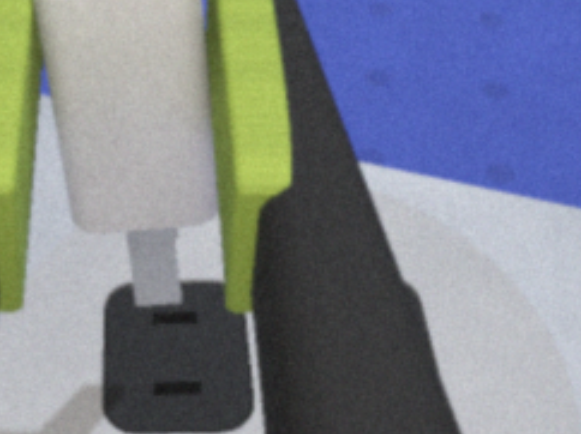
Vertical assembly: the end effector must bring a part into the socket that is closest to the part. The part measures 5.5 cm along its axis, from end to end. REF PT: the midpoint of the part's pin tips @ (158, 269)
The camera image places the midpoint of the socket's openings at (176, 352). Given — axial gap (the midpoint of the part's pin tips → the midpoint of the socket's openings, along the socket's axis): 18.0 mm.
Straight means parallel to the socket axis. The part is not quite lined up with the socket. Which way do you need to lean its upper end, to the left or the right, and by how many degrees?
To the right, 4.0°
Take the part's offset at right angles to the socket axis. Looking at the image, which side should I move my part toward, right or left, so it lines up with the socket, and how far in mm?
Right, 2 mm
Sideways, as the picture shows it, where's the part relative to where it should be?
Too far left
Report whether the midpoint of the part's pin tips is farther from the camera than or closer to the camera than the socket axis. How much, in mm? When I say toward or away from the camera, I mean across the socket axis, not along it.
farther, 1 mm
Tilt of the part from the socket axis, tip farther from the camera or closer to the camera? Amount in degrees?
closer, 4.3°
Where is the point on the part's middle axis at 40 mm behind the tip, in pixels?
(128, 40)
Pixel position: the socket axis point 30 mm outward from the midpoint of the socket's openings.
(172, 214)
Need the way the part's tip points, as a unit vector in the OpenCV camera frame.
[0.11, 0.86, 0.50]
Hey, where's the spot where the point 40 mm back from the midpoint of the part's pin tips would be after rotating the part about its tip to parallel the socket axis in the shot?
(150, 54)
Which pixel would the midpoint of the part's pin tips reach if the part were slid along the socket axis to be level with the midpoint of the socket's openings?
(161, 348)
